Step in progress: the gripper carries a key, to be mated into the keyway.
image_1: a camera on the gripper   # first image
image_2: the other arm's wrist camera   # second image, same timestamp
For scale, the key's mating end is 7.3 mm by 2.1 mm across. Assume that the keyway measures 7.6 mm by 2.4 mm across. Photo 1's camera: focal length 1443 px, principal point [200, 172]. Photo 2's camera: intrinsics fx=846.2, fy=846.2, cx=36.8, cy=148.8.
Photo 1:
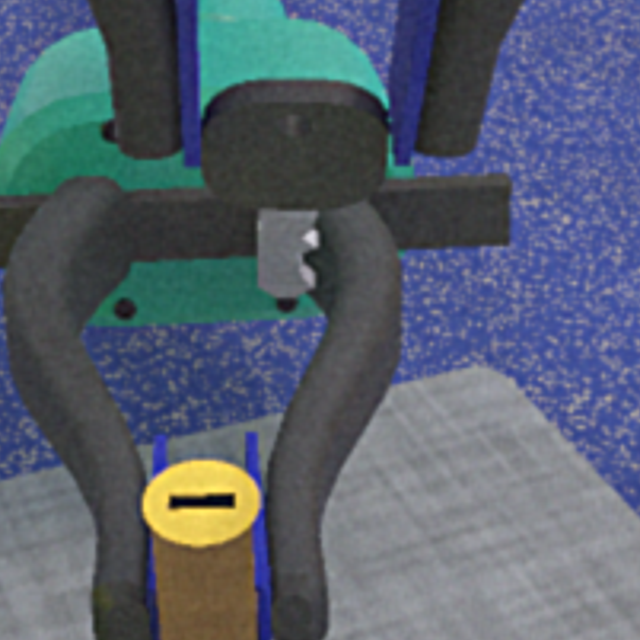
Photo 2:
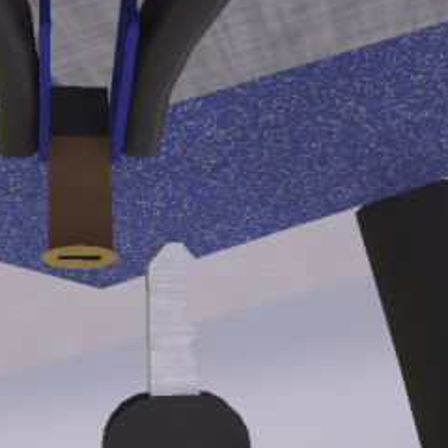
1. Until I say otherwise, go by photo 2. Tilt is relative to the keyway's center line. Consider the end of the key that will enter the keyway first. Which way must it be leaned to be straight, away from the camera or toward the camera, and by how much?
Away from the camera, 24°

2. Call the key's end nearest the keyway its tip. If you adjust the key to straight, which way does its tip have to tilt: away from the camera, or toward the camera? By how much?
Away from the camera, 24 degrees

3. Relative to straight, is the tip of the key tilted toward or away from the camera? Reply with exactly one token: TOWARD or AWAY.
TOWARD

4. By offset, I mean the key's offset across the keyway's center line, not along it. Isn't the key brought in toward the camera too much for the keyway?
Yes

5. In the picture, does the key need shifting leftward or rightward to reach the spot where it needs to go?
It needs shifting leftward.

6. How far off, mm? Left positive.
-14 mm
